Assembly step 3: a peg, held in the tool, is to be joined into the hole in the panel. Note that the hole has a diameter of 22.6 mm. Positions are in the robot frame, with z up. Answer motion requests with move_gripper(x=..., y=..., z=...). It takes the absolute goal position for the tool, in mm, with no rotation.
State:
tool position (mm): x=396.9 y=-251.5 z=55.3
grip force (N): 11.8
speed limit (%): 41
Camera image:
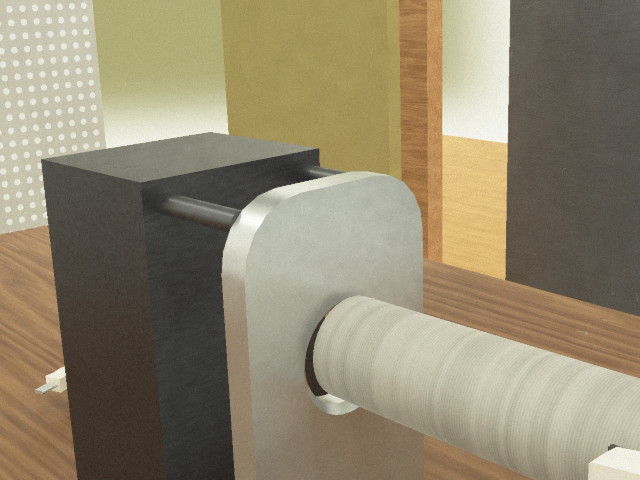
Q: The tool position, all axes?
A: x=396.9 y=-251.5 z=55.3
